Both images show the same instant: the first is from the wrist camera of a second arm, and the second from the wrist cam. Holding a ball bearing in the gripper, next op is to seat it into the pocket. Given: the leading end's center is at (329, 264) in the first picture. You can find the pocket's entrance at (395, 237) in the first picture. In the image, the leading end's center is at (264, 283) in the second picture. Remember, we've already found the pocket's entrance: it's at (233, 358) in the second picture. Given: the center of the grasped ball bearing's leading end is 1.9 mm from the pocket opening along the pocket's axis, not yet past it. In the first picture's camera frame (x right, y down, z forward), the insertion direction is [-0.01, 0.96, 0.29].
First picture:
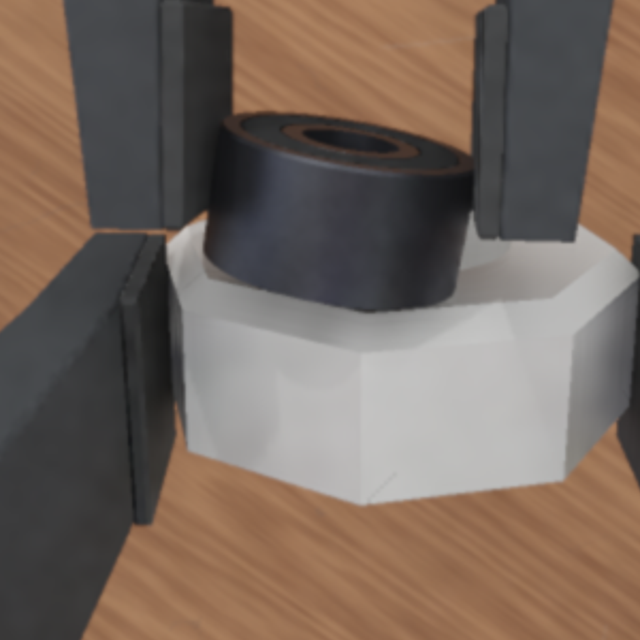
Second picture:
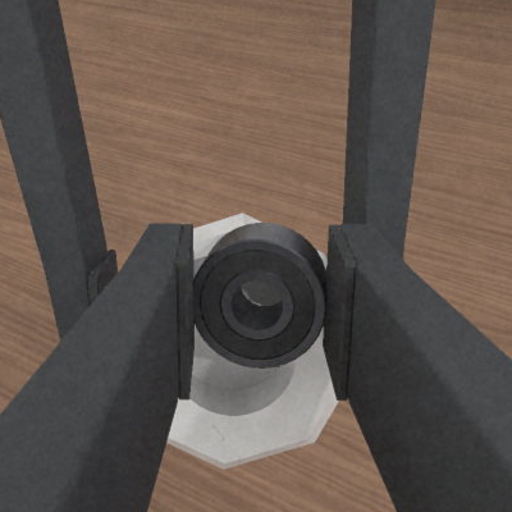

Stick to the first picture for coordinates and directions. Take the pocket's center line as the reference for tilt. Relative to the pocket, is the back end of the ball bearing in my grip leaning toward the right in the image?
Yes
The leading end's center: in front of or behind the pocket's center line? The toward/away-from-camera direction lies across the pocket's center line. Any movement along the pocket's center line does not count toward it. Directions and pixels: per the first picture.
In front
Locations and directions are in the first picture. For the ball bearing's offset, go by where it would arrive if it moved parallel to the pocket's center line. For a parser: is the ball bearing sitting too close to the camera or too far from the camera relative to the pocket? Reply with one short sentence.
It is too close to the camera.
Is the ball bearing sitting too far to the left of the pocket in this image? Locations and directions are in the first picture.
Yes
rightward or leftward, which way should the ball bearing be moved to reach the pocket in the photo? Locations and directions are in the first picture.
rightward
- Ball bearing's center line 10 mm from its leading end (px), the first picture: (348, 151)
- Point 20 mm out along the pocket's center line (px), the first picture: (399, 32)
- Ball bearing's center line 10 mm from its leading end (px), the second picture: (257, 303)
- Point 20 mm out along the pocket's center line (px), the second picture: (234, 408)
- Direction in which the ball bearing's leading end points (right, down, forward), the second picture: [0.15, -0.23, 0.96]
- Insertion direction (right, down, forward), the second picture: [-0.01, -0.19, 0.98]
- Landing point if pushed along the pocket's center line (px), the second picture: (263, 280)
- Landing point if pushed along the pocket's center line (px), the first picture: (329, 285)
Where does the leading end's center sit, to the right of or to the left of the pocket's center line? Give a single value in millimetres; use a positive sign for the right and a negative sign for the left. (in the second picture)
+7
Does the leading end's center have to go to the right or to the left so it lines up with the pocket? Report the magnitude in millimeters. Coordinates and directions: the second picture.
Left, 7 mm
